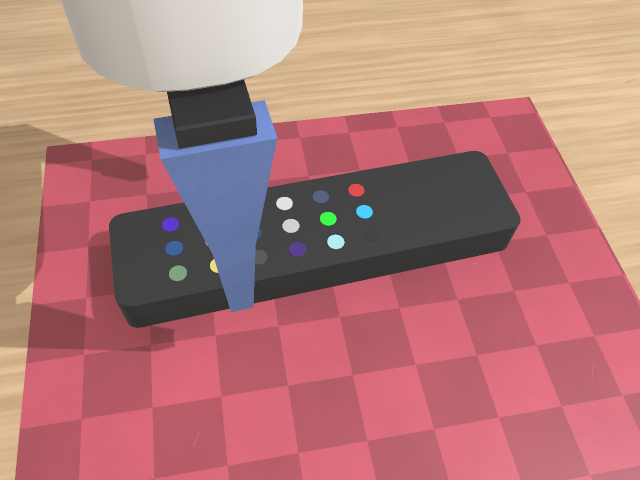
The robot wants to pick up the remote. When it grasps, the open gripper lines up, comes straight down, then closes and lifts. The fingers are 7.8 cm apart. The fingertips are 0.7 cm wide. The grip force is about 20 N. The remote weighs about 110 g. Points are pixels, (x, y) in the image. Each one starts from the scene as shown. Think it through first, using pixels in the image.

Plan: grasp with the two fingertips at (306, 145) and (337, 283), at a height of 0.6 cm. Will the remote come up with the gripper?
Way in: clear.
The fingers overlap it by 1.2 cm from their tips.
Width at the pads: 4.5 cm
Once gripped, the pads press on it about 5° from head-on.
Weight: about 110 g
Center of mass: (318, 232), 0.4 cm horizontally from the middle of where it's gripped
The pads can hold that.
Answer: Yes

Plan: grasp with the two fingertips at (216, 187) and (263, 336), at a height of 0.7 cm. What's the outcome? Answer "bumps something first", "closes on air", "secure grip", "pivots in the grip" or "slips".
Way in: clear.
The fingers overlap it by 1.1 cm from their tips.
Width at the pads: 4.4 cm
Once gripped, the pads press on it head-on.
Weight: about 110 g
Center of mass: (318, 232), 3.6 cm horizontally from the middle of where it's gripped
The pads can hold that.
Answer: secure grip

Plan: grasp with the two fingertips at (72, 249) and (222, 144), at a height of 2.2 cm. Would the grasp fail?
Way in: clear.
Between the pads: nothing. They close 0.4 cm short of it.
Answer: Yes.

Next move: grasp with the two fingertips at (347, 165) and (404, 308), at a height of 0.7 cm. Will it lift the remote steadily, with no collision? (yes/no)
Way in: clear.
The fingers overlap it by 1.1 cm from their tips.
Width at the pads: 4.4 cm
Once gripped, the pads press on it head-on.
Weight: about 110 g
Center of mass: (318, 232), 2.4 cm horizontally from the middle of where it's gripped
The pads can hold that.
Answer: yes

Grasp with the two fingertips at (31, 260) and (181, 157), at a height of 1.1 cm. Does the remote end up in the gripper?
Way in: clear.
Between the pads: nothing. They close 0.8 cm to the side of it.
Answer: No.
